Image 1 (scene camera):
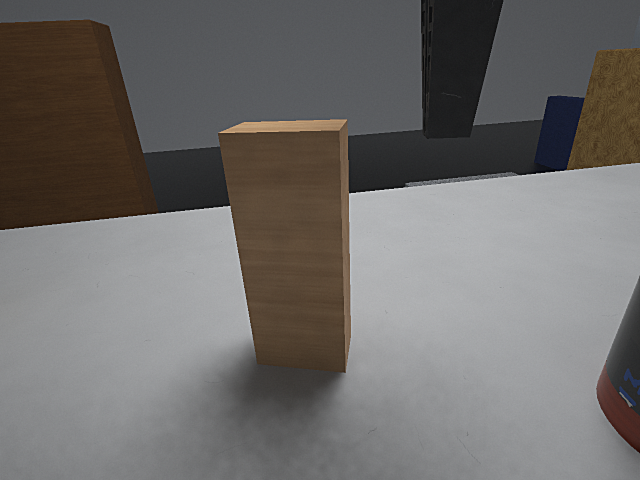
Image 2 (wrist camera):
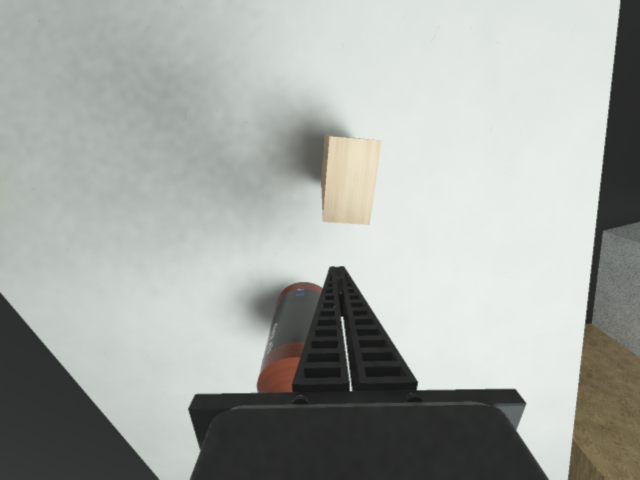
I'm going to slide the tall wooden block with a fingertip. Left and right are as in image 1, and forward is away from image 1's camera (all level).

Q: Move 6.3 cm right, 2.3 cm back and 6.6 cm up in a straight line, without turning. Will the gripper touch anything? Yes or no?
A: No
